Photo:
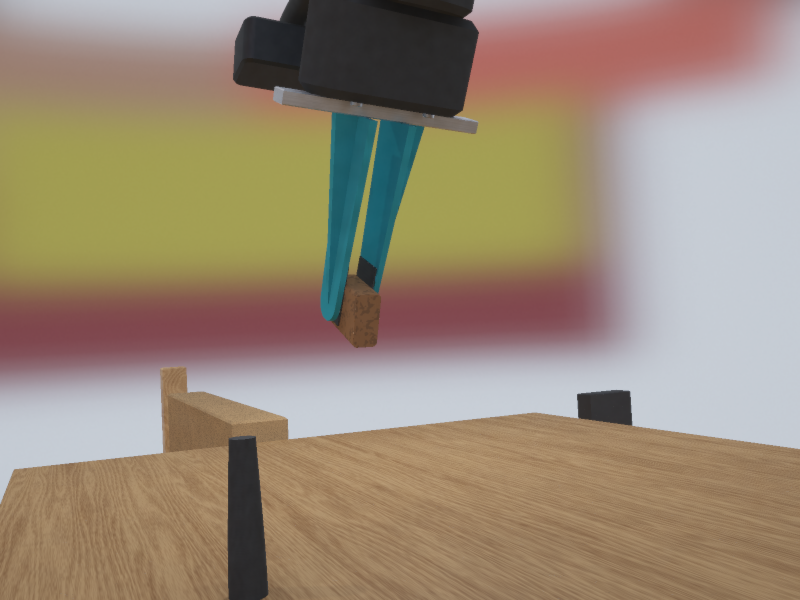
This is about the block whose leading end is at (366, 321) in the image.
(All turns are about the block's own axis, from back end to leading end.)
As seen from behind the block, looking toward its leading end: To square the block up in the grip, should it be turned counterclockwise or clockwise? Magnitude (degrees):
Counterclockwise, 4°
